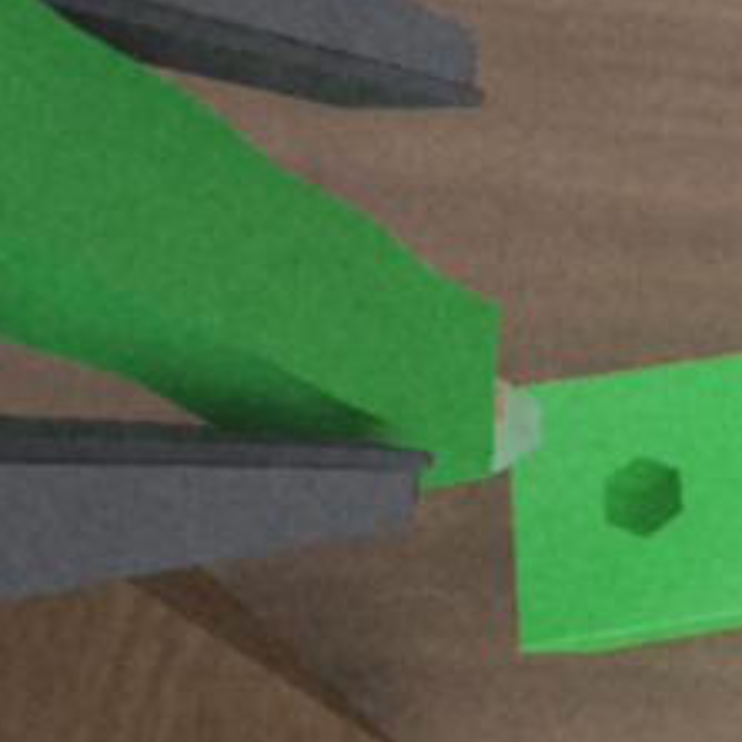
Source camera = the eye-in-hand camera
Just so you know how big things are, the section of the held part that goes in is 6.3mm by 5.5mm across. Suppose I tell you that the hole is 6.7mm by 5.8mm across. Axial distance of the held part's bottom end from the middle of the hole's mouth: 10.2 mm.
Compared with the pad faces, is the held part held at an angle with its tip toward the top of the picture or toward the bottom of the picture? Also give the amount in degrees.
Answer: Down, 19 degrees
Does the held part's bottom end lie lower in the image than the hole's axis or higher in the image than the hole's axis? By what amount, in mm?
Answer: Higher, 2.0 mm
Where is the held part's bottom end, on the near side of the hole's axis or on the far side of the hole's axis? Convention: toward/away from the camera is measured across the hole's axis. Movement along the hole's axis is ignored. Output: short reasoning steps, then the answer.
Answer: Tip at [501, 431], hole at [642, 496]
Gap along the axis ≈ 10.2 mm
Pushed straight in, it lands at [577, 452]
Its miss has a component of 77.5 px to the far side
Scale that way ≈ 12.96 px/mm
Offset = 77.5 / 12.96 = 6.0 mm
So: Far side
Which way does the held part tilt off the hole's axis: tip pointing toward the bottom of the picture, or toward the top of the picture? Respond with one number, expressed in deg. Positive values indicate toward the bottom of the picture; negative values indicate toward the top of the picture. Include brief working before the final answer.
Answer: Tip at [501, 431]
30 mm back along its center line: [158, 243]
If it were straight, that would be at [156, 336]
The difference has a component of 92.8 px toward the top of the picture
At about 20.22 px/mm, that's 92.8 / 20.22 = 4.6 mm
Its rear end leans asin(4.6 / 30) = 9° that way, so its tip points toward the bottom of the picture
So: +9
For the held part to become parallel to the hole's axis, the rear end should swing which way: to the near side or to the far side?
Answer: Near side
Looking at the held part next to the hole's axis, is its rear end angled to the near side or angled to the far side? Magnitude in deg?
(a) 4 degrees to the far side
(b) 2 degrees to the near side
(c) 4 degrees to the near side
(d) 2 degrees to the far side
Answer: a
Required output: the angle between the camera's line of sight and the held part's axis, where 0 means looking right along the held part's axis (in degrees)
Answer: 36 degrees
